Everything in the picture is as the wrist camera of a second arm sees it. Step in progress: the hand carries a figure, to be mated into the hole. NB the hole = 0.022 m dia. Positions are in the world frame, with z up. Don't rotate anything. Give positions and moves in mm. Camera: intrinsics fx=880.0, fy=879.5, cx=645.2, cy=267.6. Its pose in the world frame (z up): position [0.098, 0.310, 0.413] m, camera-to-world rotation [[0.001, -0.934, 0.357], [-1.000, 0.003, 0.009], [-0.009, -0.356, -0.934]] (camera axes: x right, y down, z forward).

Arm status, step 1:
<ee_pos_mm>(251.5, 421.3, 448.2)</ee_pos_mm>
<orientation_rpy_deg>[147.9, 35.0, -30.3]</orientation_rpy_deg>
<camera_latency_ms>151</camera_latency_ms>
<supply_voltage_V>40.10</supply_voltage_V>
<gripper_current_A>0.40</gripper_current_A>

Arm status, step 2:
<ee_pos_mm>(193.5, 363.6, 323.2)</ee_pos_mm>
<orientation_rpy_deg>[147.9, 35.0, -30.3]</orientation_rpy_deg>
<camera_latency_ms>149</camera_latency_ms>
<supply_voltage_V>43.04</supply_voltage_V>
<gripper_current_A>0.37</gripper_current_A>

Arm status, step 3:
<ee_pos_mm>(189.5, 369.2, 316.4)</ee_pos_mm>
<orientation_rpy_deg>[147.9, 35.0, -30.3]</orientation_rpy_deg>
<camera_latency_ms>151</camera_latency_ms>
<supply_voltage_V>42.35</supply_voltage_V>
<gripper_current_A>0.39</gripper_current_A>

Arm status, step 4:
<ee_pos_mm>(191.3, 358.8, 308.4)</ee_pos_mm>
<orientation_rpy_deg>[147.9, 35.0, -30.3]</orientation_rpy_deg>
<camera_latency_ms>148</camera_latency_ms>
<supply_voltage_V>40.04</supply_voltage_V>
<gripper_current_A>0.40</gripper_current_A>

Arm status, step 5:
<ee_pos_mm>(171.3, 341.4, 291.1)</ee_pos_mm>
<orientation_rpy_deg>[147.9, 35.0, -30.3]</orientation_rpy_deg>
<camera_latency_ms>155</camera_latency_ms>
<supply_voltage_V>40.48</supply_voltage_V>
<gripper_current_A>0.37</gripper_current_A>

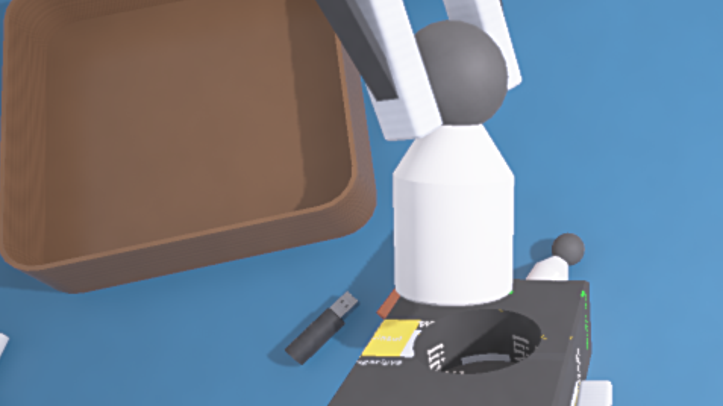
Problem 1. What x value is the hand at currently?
171.3 mm
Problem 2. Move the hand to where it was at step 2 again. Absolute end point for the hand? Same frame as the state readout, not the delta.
(193.5, 363.6, 323.2)
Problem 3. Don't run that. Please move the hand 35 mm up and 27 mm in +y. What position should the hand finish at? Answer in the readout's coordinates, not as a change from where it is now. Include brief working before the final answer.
Now at (171.3, 341.4, 291.1)
Move by (0.0, 27.0, 35.0)
x: 171.3 + 0.0 = 171.3
y: 341.4 + 27.0 = 368.4
z: 291.1 + 35.0 = 326.1
So: (171.3, 368.4, 326.1)
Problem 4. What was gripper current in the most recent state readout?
0.37 A
